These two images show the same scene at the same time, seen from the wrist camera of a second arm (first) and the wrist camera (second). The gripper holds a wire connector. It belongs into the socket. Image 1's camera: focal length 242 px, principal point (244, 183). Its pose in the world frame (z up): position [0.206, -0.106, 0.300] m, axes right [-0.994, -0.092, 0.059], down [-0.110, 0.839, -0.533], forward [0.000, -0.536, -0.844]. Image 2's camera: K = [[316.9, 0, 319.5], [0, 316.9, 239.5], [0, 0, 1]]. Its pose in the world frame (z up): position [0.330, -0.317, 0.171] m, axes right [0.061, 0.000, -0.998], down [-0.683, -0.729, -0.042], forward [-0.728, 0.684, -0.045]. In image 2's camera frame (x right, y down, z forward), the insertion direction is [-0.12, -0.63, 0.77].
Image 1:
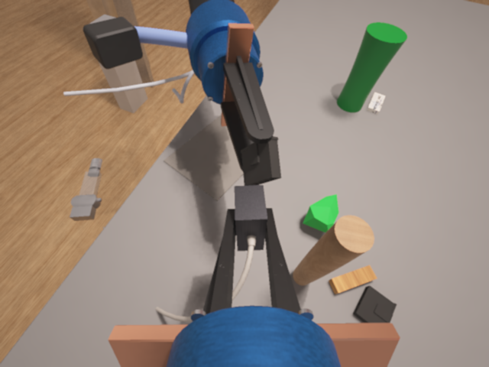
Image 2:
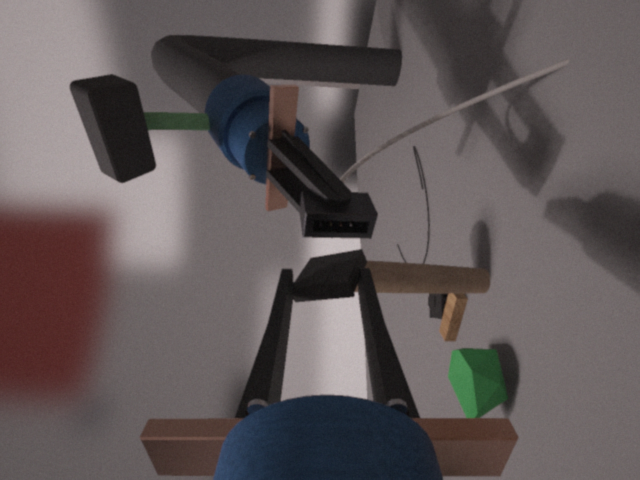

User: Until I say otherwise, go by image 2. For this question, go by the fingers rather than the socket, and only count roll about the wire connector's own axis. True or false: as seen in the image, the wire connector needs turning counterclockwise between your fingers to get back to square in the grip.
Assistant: False
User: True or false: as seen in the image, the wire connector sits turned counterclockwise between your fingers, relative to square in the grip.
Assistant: True
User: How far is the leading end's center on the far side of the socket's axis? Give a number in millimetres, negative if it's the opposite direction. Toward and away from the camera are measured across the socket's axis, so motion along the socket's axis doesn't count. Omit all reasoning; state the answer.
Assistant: 8.7
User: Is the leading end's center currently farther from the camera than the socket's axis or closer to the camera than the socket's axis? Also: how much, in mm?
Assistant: 8.7 mm farther
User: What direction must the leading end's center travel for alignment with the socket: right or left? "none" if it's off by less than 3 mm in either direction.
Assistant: Right
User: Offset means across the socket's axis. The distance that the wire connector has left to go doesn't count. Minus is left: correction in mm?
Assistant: 6.6 mm
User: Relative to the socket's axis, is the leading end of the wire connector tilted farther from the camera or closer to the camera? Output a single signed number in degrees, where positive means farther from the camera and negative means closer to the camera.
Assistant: 13
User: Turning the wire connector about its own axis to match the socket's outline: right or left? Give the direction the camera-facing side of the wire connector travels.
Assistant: Right
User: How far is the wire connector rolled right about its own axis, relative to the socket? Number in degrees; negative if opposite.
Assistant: -33
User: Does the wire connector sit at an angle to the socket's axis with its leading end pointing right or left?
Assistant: Right
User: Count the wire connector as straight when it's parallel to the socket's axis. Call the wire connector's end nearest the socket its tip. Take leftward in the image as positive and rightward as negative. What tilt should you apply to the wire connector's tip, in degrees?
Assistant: 26°
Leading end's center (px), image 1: (261, 182)
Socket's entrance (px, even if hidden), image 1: (248, 204)
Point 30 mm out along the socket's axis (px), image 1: (246, 172)
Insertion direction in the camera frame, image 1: [0.05, 0.78, -0.63]
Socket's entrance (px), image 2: (341, 226)
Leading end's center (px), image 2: (338, 259)
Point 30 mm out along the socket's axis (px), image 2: (351, 262)
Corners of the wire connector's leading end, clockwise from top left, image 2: (310, 257), (362, 248), (367, 261), (316, 268)
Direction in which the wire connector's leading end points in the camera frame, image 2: [0.36, -0.52, 0.77]
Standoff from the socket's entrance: 16.5 mm
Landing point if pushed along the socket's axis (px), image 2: (333, 240)
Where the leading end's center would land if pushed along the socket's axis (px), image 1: (263, 201)
